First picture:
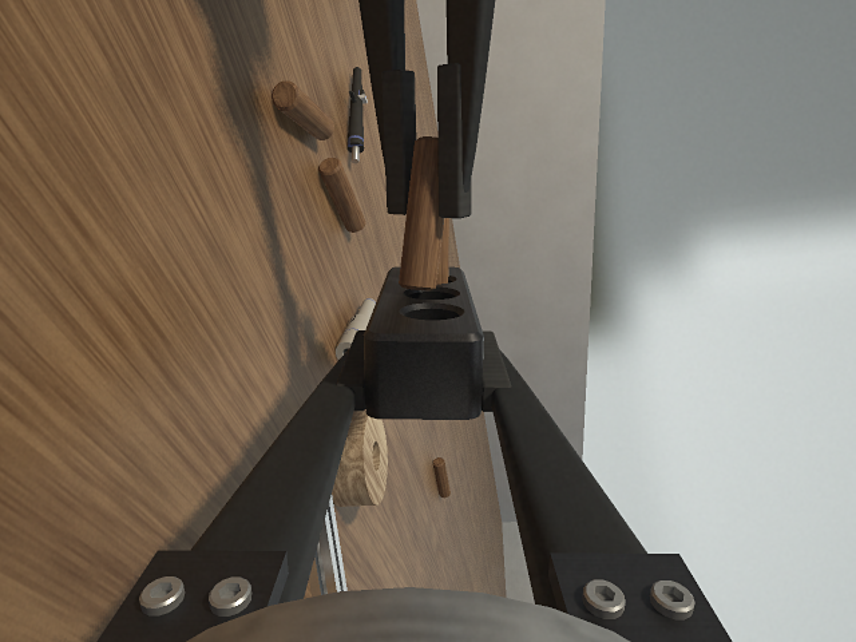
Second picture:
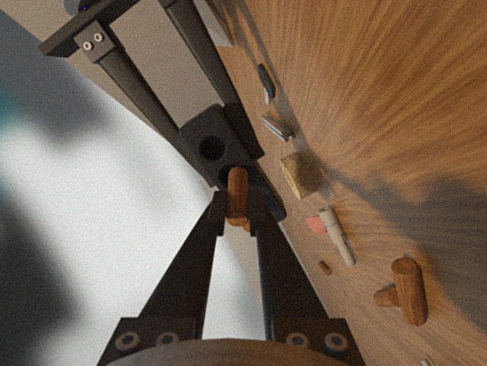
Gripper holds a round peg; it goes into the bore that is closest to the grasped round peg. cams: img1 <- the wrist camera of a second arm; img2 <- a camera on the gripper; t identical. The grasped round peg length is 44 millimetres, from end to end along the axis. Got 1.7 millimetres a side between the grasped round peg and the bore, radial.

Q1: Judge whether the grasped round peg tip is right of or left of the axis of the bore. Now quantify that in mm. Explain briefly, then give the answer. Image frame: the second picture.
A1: Tip at x=238, y=174, bore at x=232, y=177
Gap along the axis ≈ 1.1 mm
Pushed straight in, it lands at x=238, y=173
Its miss has a component of 6.1 px right
Scale that way ≈ 1.62 px/mm
Offset = 6.1 / 1.62 = 3.8 mm
So: Right, 3.8 mm
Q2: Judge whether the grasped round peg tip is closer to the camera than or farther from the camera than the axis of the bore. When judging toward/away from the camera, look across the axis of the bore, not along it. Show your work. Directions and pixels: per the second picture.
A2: The second picture: tip at x=238, y=174, bore at x=232, y=177
The first picture: tip at x=416, y=289, bore at x=431, y=292
Let g be the gap along the axis, d the offset away from the second picture's camera, and s the offset to the right in the second picture
s ≈ 3.7 mm
In the second picture it looks -2.1 mm out along the axis: 0.33 g + 0.94 d - 0.03 s = -2.1
In the first picture it looks 1.1 mm out along the axis: 0.97 g + 0.19 d + 0.14 s = 1.1
Solving: g = 1.1 mm, d = -2.5 mm
So: Closer
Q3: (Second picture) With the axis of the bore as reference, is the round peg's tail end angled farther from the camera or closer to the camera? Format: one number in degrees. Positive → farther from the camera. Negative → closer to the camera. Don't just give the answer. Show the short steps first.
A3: If it were straight, the round peg would be seen about 19° from end-on
It's seen about 31° from end-on
Its tail end leans 31 - 19 = 12° farther from the camera, so its tip points closer to the camera
So: 12
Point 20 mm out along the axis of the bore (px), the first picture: x=432, y=226
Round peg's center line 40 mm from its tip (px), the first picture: x=432, y=153
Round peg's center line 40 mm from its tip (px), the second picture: x=237, y=214
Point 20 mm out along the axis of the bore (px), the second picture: x=231, y=188
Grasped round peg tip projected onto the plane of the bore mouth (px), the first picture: x=416, y=292
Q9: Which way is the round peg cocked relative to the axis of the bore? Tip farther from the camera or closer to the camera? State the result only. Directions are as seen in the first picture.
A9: Closer
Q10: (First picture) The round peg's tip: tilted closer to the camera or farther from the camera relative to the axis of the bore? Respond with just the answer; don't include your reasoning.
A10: Closer
